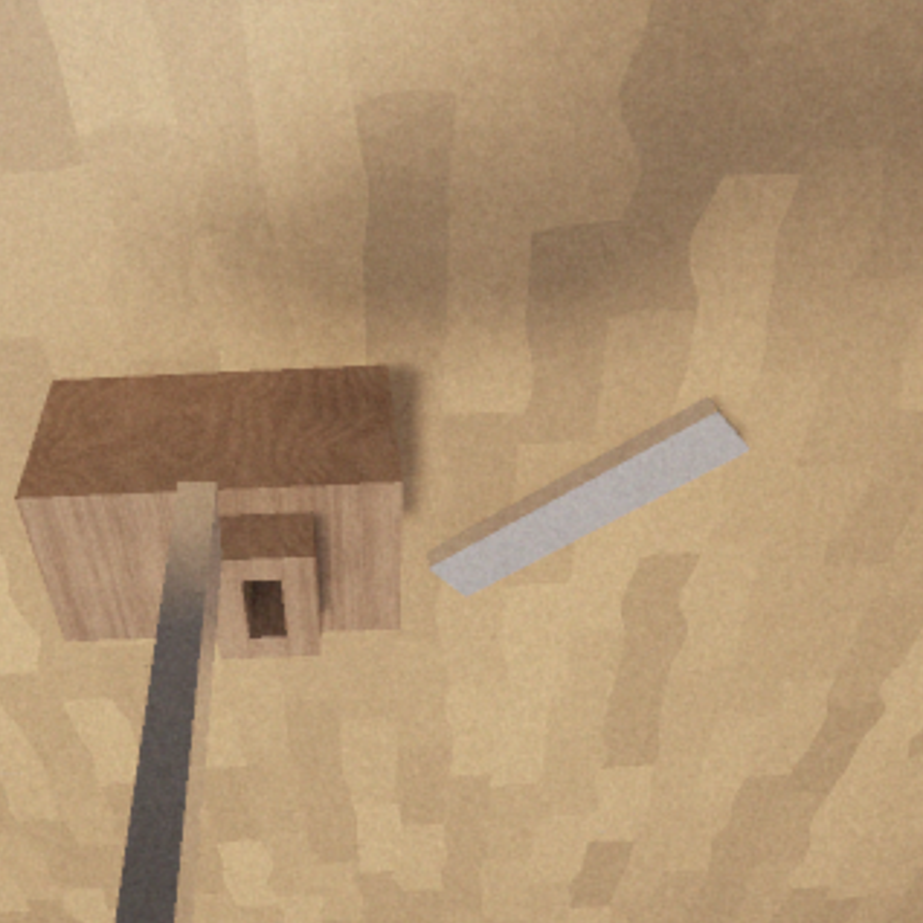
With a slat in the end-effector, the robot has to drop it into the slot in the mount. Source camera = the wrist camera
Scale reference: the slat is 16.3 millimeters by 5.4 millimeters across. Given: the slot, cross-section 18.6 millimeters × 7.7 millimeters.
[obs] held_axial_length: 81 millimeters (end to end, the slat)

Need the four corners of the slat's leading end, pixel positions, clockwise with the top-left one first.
[177, 481], [216, 480], [222, 559], [186, 559]
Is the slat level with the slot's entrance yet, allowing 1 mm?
No
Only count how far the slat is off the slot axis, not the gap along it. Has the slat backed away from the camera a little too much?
No
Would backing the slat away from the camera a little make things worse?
No
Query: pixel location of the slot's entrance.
[264, 610]
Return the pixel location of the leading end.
[200, 521]
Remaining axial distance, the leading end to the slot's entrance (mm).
22 mm
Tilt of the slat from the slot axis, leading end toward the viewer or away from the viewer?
Away
